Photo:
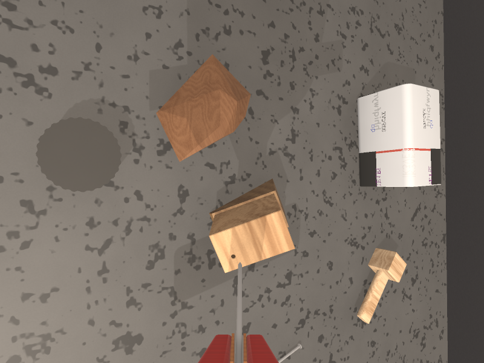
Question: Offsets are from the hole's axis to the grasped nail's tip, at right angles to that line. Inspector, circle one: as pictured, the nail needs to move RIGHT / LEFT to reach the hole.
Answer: Left

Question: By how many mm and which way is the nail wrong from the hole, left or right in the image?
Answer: 4.0 mm right

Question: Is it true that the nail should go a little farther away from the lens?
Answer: Yes

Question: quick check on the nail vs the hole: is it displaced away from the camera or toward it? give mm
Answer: toward the camera, 7.6 mm
